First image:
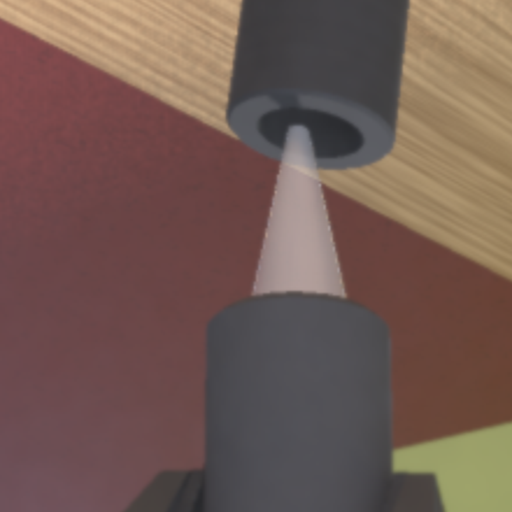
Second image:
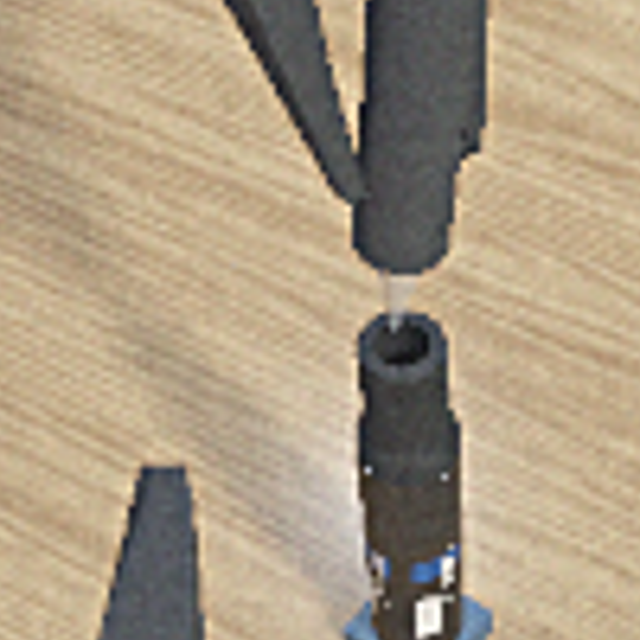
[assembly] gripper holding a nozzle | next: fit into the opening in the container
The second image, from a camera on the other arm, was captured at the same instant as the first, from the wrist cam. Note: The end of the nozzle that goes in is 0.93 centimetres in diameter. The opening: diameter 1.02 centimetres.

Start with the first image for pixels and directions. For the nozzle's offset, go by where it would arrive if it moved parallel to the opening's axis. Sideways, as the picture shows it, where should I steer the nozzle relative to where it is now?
Further right
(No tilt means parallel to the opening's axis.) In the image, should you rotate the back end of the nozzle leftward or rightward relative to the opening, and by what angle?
Leftward, 6°
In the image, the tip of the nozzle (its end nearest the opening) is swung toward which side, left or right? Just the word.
left
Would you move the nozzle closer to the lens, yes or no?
No
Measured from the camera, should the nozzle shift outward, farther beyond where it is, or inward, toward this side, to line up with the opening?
Outward
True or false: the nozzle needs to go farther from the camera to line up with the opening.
True
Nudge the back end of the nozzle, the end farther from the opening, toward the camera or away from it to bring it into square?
Away from it
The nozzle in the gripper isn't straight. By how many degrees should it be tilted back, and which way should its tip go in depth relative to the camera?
2°, tip toward the camera
